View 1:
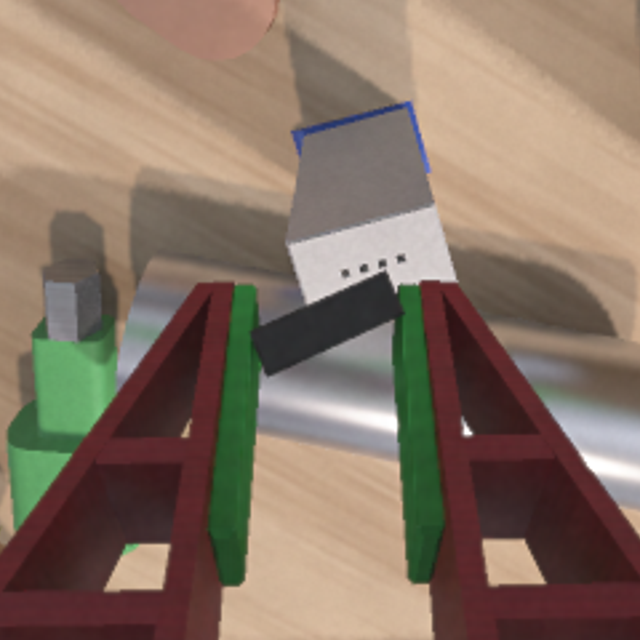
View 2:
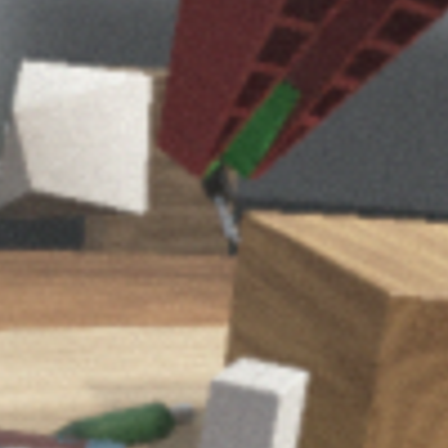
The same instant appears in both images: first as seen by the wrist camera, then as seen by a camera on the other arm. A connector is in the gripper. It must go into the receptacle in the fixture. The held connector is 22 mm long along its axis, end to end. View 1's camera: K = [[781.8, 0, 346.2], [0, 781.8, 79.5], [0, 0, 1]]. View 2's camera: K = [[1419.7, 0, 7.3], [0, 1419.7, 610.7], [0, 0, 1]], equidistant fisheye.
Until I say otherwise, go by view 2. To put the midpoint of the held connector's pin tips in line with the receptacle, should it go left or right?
right

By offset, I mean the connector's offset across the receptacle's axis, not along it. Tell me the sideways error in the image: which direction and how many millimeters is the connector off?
Left, 7.9 mm

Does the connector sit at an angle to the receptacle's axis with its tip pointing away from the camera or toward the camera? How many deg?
17° toward

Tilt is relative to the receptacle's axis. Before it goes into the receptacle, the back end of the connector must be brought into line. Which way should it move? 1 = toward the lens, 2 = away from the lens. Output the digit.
1

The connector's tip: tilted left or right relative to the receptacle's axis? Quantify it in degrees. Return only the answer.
24° right

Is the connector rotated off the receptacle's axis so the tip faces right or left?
right

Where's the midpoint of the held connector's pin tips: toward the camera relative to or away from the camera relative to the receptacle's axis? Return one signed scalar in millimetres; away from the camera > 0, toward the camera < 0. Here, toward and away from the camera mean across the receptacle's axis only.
-1.7

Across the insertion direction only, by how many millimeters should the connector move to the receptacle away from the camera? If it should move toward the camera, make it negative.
+1.7 mm

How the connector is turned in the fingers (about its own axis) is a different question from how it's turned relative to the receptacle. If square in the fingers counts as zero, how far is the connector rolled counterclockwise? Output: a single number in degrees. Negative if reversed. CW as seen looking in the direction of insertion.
+23

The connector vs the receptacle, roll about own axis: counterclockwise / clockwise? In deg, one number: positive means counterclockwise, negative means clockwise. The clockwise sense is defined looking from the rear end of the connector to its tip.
+7
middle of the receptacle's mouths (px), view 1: (372, 266)
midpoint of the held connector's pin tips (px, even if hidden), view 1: (327, 317)
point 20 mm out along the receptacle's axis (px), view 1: (379, 352)
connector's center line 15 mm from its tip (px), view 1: (327, 320)
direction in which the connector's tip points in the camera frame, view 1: [-0.02, 0.28, 0.96]
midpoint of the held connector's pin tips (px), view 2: (233, 239)
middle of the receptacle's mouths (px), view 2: (260, 374)
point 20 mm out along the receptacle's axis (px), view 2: (276, 263)
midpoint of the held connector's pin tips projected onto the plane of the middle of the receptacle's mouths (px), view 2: (215, 369)
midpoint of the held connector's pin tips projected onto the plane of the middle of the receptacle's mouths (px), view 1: (331, 223)

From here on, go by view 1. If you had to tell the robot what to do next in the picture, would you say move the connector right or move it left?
I'd say move it right.

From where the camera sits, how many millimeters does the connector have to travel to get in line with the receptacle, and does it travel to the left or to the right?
5.3 mm, to the right
